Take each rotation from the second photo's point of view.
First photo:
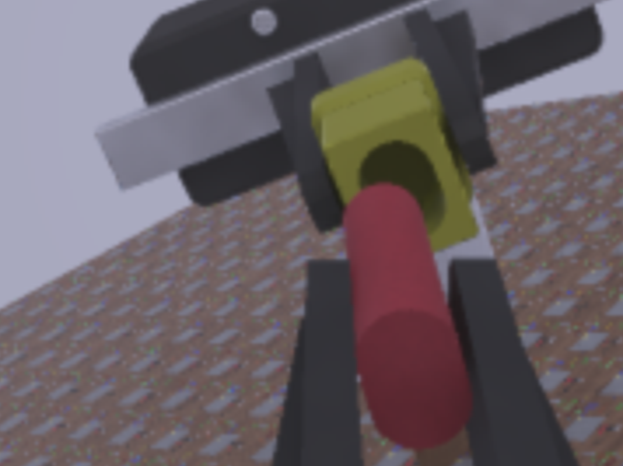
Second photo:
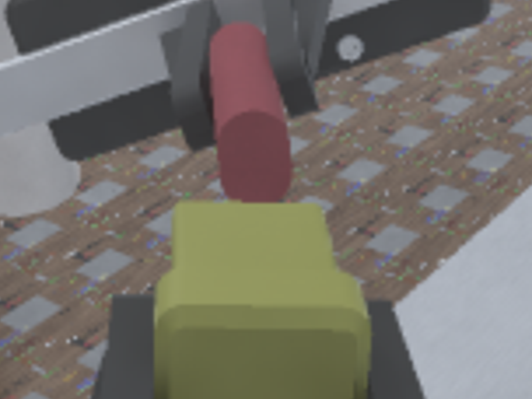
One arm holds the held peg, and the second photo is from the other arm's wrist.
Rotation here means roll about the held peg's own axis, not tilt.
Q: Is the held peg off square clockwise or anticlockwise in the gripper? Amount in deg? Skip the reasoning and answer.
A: clockwise, 15°

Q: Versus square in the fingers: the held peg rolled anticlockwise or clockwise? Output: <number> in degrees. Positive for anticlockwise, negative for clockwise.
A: -15
